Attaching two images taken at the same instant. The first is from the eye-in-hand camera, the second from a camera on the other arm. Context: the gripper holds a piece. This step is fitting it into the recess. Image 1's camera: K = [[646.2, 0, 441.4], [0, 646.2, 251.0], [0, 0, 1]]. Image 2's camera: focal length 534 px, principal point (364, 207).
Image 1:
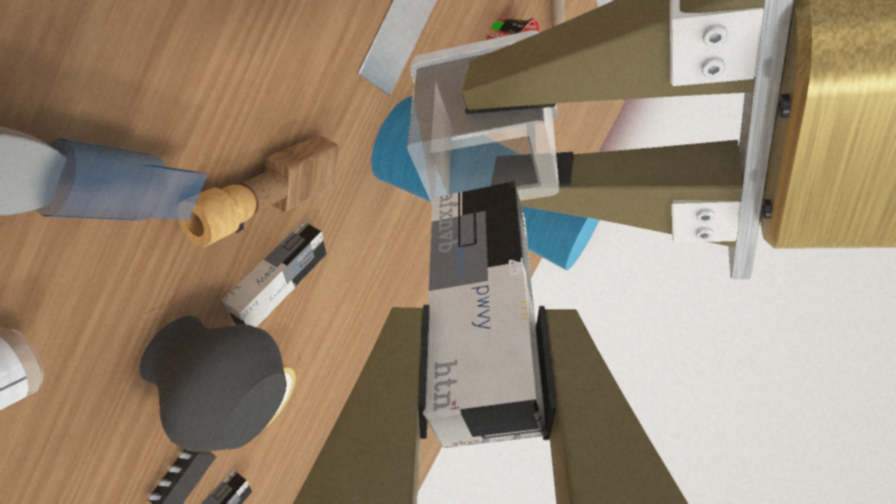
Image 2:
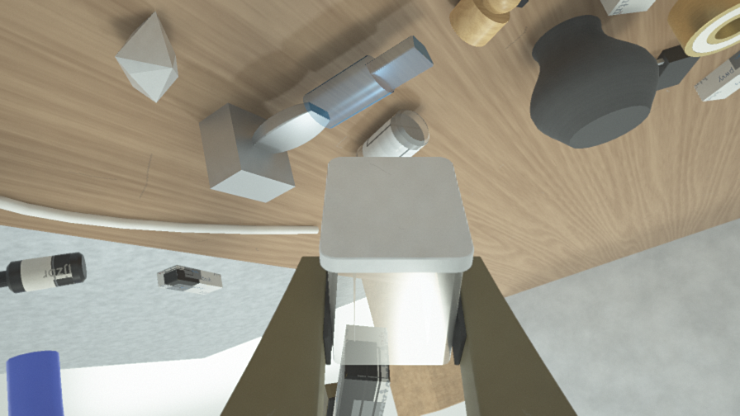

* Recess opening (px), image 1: (485, 170)
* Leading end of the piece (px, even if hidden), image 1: (479, 206)
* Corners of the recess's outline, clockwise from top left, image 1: (430, 155), (526, 138), (538, 185), (448, 199)
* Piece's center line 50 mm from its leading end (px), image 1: (485, 382)
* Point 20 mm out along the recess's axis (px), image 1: (485, 229)
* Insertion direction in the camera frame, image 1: [0.04, -0.80, 0.60]
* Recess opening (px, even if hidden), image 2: (389, 308)
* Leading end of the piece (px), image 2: (367, 350)
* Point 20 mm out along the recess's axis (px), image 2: (387, 356)
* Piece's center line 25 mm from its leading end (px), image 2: (357, 406)
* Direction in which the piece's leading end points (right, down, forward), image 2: [0.12, -0.83, -0.54]
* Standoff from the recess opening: 17.3 mm
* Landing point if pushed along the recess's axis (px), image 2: (367, 307)
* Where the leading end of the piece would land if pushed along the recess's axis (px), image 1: (479, 155)
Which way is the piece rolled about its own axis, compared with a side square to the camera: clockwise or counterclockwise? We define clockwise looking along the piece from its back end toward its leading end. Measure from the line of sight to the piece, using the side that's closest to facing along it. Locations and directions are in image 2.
Clockwise
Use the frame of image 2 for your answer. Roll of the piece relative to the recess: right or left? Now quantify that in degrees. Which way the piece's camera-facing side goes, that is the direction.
0°
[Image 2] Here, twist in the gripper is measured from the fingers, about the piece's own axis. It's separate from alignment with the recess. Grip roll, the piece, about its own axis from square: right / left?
Left
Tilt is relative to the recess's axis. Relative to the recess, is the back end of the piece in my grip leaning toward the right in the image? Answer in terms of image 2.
No
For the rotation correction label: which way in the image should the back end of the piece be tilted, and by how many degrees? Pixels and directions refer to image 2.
Right, 7°
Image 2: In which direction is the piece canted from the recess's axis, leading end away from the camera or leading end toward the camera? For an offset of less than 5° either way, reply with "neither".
neither
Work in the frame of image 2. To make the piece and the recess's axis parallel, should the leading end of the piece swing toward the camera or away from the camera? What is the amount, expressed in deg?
Toward, 4°
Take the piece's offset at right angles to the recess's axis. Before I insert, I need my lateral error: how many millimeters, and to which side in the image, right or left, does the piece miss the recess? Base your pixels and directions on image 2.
5.6 mm, left
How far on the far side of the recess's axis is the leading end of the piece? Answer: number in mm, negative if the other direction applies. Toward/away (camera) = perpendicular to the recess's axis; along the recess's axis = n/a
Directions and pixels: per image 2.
0.0
